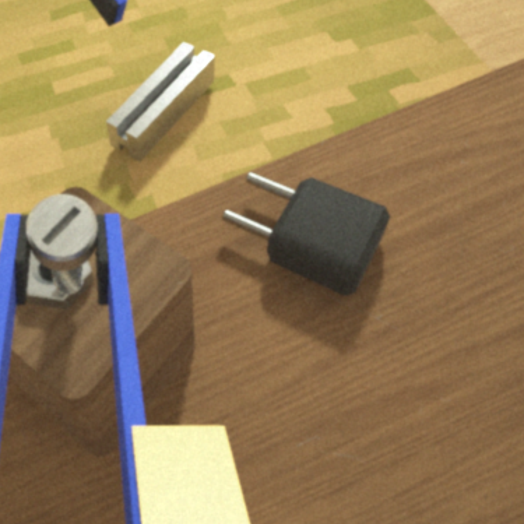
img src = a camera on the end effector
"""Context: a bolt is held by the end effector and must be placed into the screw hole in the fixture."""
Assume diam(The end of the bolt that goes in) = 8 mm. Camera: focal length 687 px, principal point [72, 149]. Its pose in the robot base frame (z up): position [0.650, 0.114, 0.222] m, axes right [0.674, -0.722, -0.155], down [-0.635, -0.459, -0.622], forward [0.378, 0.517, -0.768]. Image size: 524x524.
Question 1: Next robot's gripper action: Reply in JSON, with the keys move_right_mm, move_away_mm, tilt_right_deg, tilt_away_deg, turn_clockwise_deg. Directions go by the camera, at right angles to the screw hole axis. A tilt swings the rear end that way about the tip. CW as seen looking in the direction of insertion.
{"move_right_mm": -2.7, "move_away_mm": 7.6, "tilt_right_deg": -3, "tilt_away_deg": 14, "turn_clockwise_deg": 0}
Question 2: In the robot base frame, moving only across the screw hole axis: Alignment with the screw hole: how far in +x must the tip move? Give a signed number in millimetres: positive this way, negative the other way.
1.3
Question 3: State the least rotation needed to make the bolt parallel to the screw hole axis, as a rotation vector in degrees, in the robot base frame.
[-14, 4, 0]
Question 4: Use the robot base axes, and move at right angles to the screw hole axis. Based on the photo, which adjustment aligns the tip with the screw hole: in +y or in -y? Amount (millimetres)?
+y, 7.9 mm
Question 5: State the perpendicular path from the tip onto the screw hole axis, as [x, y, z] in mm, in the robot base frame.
[1.3, 7.9, 0.0]
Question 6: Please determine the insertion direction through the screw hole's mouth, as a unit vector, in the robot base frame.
[0.00, 0.00, -1.00]
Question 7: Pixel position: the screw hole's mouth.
[52, 264]
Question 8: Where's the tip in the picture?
[68, 280]
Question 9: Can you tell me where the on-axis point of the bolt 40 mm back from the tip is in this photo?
[61, 228]
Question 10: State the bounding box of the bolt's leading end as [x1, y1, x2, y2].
[54, 266, 82, 294]
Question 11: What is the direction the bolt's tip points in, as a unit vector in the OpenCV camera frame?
[0.03, 0.45, 0.89]
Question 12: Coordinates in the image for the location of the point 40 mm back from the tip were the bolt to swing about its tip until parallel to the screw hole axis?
[39, 194]
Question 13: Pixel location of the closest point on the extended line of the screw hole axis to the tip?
[50, 260]
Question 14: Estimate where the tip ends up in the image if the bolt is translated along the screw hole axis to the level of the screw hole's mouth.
[69, 284]
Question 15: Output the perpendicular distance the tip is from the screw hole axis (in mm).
8.0 mm
